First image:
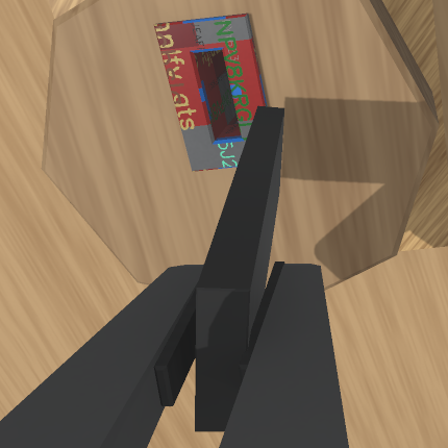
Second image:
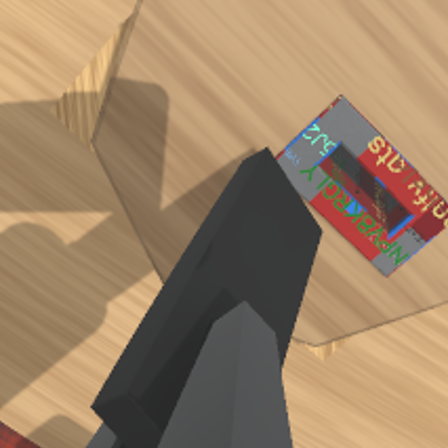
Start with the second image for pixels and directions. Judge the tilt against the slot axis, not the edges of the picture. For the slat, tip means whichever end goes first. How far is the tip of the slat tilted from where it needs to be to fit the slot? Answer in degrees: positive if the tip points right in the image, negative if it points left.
+4°

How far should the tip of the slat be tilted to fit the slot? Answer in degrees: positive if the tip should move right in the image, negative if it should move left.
-4°

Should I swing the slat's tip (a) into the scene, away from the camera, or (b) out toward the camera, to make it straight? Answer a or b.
a

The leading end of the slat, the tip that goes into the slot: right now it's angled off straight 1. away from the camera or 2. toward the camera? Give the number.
2

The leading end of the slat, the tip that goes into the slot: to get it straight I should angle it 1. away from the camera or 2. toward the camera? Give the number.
1

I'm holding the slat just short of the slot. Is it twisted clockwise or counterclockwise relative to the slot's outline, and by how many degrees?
Clockwise, 14 degrees.

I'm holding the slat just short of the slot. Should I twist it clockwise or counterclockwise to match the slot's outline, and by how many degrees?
Counterclockwise, 14 degrees.

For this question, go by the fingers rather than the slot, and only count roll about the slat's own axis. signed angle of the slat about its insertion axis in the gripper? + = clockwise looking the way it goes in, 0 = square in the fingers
+7°

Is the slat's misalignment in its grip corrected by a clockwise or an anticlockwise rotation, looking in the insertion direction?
Anticlockwise

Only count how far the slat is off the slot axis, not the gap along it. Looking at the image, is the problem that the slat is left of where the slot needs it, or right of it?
It's left of it.
